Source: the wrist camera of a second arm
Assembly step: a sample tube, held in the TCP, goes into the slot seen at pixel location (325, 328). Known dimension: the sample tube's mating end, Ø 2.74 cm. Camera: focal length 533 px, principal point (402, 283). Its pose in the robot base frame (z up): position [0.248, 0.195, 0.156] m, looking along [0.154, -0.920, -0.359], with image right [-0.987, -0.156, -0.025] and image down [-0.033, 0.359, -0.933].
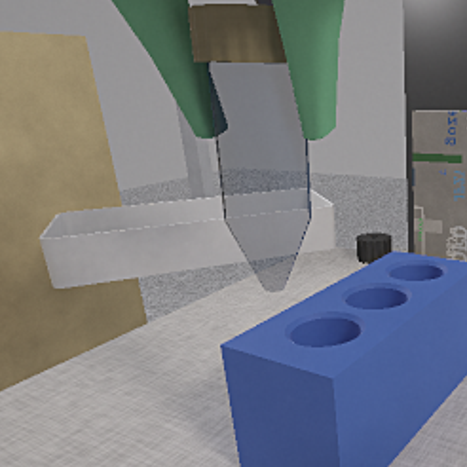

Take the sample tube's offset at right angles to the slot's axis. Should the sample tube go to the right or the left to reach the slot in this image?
The right
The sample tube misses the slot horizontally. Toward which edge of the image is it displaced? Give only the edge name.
left
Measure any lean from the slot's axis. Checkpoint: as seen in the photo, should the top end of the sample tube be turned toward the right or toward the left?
left
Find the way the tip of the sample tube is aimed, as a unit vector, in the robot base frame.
[0.04, -0.01, -1.00]
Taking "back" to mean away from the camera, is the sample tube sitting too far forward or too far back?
too far forward
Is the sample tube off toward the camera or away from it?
toward
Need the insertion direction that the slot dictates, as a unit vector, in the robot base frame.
[0.00, 0.00, -1.00]
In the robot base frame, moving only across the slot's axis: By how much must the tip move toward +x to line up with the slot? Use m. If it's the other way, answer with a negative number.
-0.0070
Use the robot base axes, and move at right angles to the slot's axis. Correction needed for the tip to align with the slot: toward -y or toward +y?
-y
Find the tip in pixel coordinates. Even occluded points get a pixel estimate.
(274, 288)
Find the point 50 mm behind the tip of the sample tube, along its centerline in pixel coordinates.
(262, 137)
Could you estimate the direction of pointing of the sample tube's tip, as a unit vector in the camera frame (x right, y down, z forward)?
[-0.02, 0.93, 0.38]
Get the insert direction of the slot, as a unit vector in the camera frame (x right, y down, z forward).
[0.02, 0.93, 0.36]
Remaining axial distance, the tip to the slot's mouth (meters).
0.0290 m
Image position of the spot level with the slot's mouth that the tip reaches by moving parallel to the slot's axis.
(283, 362)
